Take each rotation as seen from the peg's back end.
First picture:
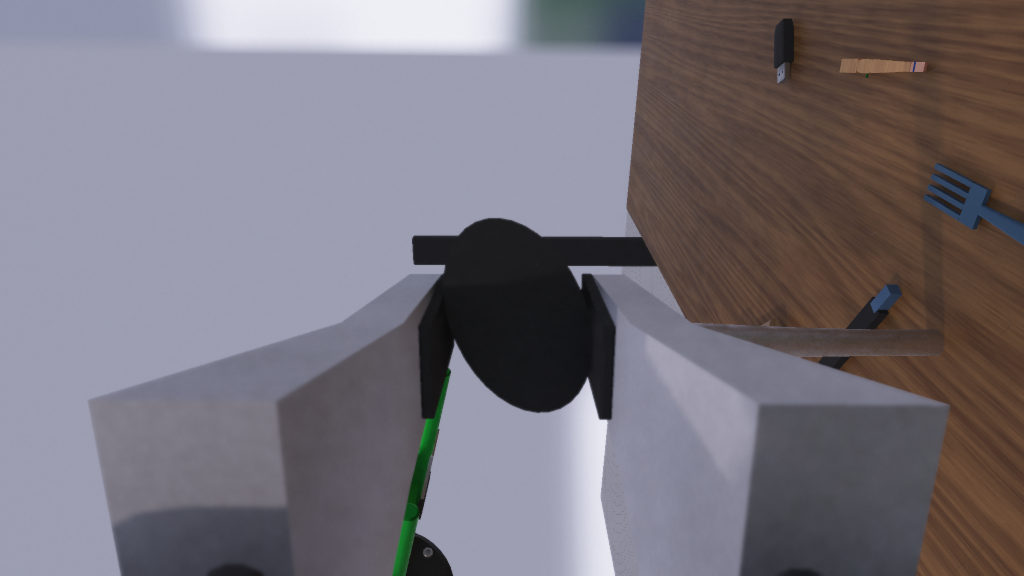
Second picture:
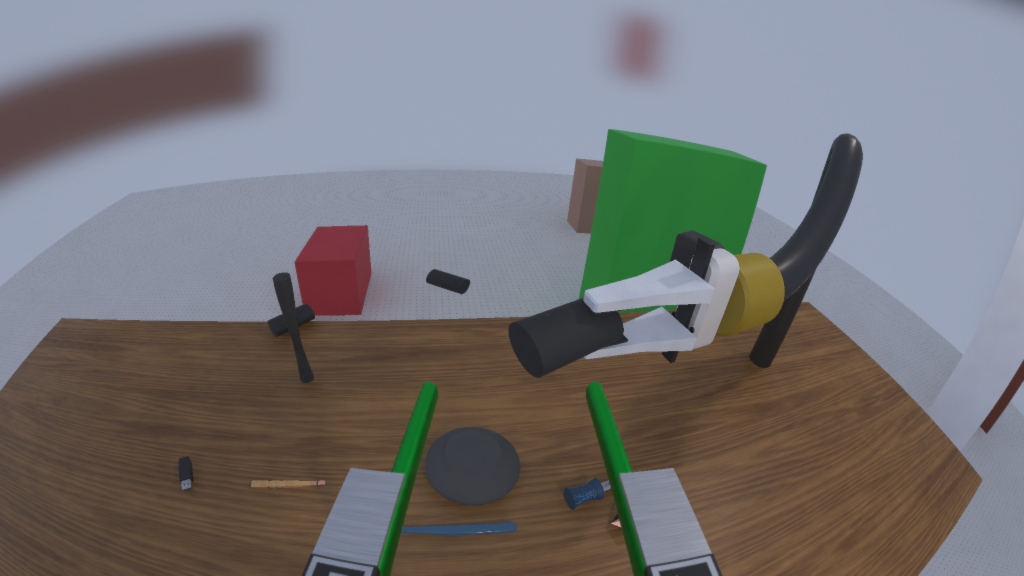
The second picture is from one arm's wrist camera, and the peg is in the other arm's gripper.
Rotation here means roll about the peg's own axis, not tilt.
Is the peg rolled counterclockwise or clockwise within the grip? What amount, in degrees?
counterclockwise, 25°
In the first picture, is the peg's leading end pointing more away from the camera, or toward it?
away
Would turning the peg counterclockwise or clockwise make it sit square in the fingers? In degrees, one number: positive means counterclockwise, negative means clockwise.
-25
